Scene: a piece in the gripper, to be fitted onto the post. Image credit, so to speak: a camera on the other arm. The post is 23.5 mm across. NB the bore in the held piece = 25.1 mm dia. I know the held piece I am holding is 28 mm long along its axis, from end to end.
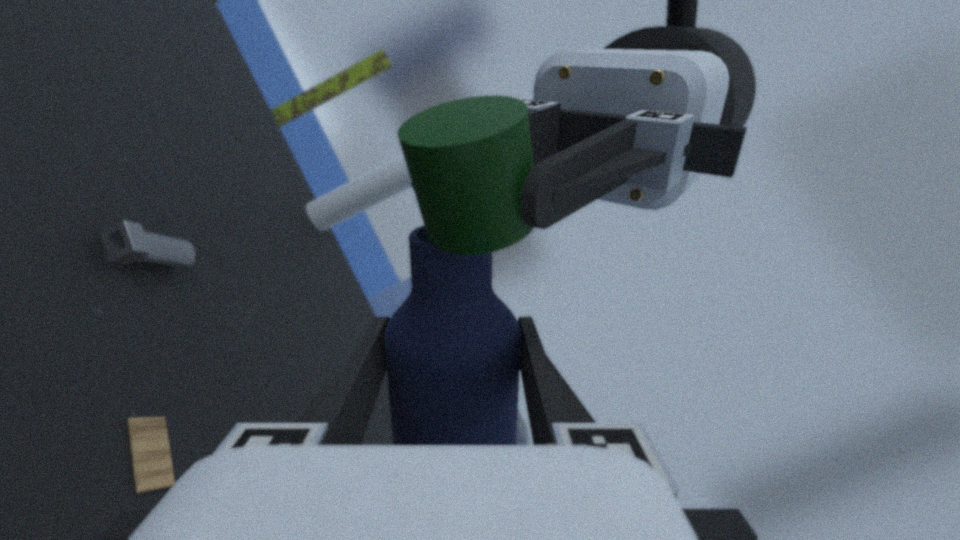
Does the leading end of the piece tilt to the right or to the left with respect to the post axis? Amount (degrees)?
11° right

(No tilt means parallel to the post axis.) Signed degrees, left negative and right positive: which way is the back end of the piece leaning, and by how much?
-11°

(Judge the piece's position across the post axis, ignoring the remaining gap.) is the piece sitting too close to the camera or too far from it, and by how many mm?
too close to the camera, 5.8 mm

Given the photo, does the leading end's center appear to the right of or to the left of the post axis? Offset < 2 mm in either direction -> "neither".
Right

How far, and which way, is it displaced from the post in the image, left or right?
8.5 mm right

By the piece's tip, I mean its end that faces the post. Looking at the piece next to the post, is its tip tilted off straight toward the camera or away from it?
Its tip is tilted off away from the camera.

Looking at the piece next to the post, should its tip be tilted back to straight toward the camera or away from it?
Its tip should be tilted back toward the camera.
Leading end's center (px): (482, 221)
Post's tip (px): (450, 233)
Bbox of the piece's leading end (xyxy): [427, 193, 539, 255]
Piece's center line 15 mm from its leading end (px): (471, 169)
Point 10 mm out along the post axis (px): (450, 198)
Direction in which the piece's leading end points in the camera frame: [0.18, 0.78, 0.60]
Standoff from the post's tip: 5.1 mm
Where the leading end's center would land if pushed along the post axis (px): (482, 239)
